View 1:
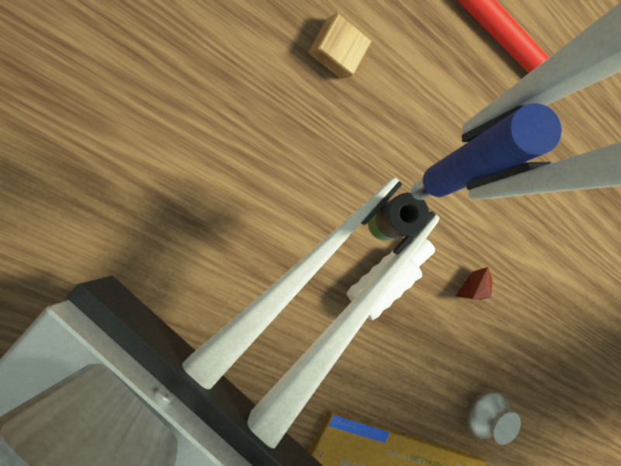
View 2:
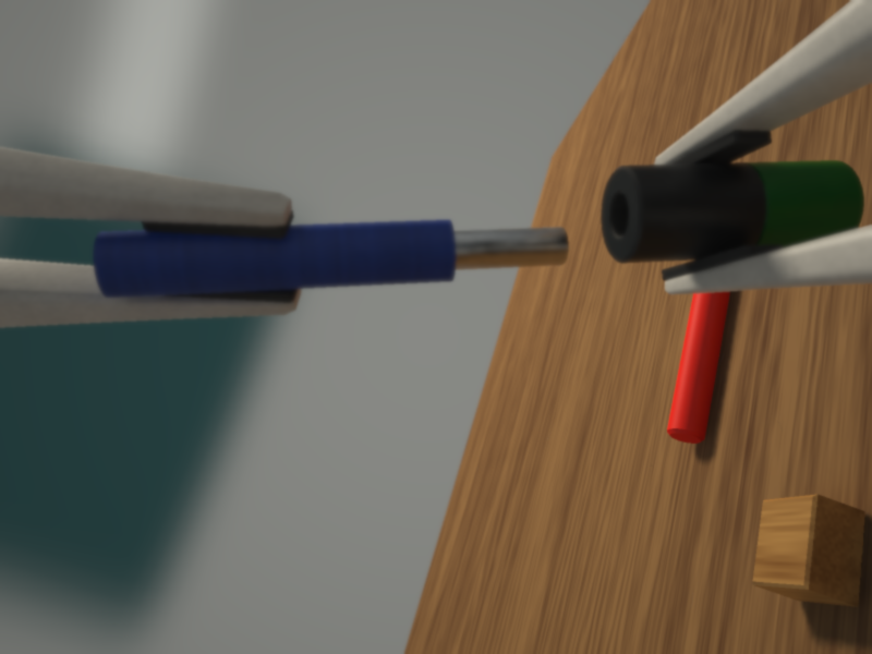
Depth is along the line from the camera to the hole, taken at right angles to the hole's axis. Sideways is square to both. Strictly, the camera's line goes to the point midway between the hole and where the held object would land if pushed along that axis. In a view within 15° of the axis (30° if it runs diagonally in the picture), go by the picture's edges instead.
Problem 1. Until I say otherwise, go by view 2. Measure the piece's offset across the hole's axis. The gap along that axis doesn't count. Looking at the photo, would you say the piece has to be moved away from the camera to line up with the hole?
No
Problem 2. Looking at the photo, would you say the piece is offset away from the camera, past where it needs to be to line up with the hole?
Yes
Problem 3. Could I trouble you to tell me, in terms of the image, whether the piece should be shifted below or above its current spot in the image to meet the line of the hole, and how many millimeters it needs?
Above, 3.7 mm
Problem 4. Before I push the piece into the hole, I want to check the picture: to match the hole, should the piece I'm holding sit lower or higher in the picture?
higher
